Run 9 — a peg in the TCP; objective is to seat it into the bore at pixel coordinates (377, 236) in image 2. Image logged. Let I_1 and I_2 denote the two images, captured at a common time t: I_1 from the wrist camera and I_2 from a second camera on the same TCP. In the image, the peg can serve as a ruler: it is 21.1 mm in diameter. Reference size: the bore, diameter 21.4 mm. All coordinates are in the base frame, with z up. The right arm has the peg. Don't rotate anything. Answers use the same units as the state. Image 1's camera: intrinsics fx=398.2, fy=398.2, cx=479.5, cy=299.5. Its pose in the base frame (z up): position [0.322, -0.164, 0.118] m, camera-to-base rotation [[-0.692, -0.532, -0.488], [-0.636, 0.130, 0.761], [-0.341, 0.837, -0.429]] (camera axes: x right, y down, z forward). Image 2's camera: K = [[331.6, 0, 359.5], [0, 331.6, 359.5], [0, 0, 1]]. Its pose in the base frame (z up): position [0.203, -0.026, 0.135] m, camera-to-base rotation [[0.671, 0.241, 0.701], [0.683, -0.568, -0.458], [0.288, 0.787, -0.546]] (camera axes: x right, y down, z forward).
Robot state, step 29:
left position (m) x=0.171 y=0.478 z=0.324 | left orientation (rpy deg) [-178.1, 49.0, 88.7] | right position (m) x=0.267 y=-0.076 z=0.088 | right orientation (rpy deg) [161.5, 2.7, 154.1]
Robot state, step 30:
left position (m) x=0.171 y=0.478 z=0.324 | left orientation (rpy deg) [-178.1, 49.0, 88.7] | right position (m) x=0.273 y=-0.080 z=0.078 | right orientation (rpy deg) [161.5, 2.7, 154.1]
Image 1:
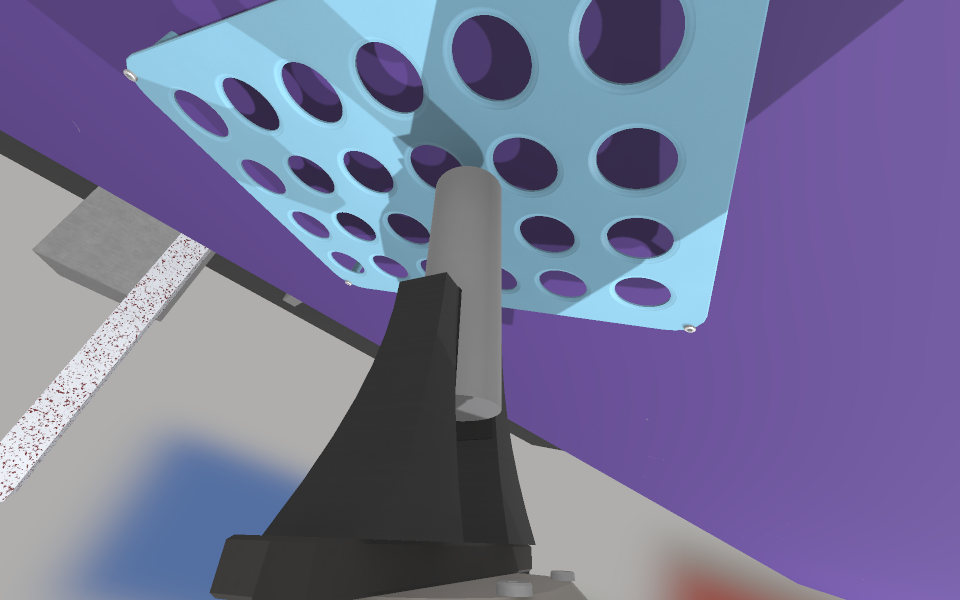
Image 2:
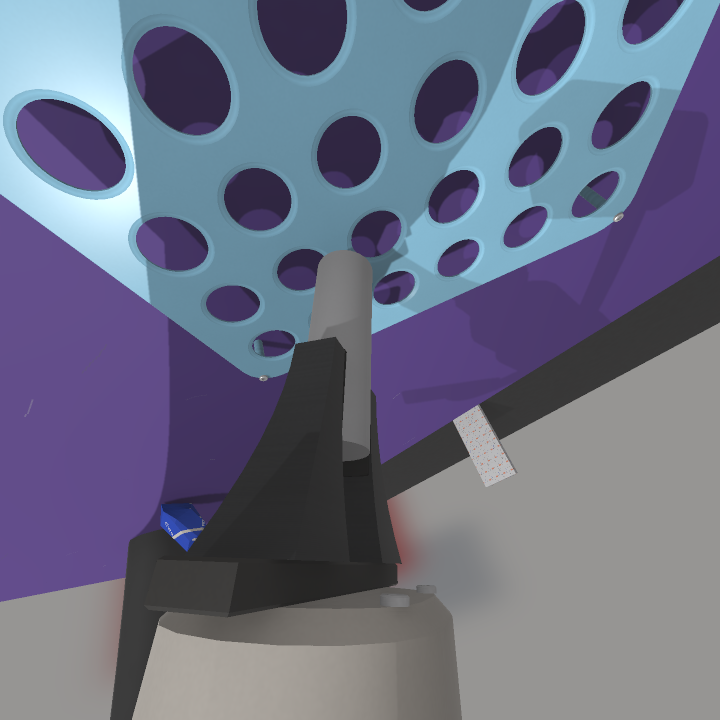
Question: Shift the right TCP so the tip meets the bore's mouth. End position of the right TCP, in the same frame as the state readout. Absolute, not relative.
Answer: x=0.281 y=-0.065 z=0.068
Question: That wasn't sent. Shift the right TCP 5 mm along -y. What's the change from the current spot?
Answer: x=0.000 y=-0.005 z=0.000
